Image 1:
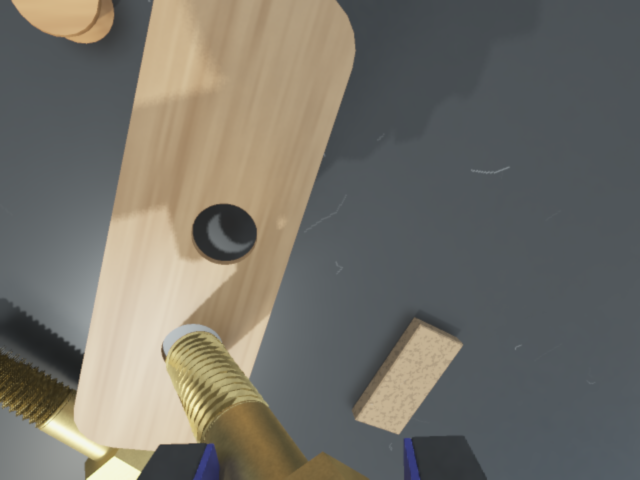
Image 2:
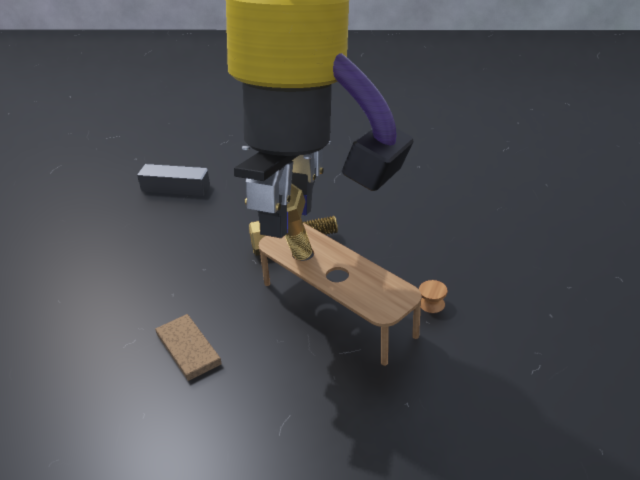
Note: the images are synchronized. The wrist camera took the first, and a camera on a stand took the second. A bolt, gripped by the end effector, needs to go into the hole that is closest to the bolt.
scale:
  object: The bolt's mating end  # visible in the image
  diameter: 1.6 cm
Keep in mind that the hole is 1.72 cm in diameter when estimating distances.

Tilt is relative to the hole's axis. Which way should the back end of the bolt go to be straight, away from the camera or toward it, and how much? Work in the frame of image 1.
Away from the camera, 8.8 degrees.

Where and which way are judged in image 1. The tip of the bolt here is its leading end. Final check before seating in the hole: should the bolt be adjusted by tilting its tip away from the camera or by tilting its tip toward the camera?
It should be adjusted by tilting its tip 8.8° toward the camera.

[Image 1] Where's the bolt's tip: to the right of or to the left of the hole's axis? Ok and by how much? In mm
0.8 mm right

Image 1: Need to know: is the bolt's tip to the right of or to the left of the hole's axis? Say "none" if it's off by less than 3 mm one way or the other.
none

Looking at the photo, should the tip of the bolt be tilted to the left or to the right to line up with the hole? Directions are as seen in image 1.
To the right.

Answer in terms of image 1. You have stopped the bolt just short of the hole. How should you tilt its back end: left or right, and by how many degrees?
Left, 19.9°

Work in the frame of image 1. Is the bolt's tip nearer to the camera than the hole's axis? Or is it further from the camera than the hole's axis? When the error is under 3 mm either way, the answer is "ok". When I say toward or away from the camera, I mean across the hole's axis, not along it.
ok
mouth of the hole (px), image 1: (192, 350)
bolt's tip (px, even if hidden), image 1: (194, 355)
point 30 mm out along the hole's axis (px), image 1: (175, 430)
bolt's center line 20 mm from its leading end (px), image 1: (216, 394)
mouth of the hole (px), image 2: (303, 253)
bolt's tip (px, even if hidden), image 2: (302, 251)
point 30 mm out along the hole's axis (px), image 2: (300, 222)
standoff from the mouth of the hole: 2.8 mm
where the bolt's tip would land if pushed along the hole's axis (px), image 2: (302, 254)
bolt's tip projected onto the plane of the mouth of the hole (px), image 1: (195, 349)
